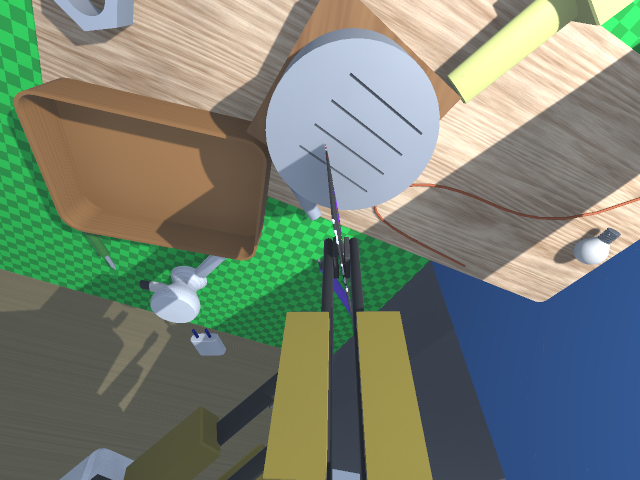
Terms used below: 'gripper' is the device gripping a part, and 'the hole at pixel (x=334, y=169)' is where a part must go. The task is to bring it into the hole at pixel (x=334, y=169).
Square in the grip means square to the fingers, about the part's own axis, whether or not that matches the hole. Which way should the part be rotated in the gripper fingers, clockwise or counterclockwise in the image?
Clockwise
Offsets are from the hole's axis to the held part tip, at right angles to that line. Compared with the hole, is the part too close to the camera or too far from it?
Too far
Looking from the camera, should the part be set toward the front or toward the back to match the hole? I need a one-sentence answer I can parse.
It should be set toward the front.
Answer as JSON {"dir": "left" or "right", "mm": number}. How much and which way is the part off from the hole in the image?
{"dir": "left", "mm": 1.3}
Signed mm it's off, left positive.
1.3 mm
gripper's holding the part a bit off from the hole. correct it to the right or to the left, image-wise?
to the right
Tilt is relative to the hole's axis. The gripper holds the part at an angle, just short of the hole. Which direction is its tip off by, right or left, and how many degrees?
Left, 3 degrees
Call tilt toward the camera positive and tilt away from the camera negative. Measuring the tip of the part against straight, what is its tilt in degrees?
-4°
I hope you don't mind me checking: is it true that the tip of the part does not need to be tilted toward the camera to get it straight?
No
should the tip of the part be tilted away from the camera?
no
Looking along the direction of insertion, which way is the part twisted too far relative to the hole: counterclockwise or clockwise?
clockwise
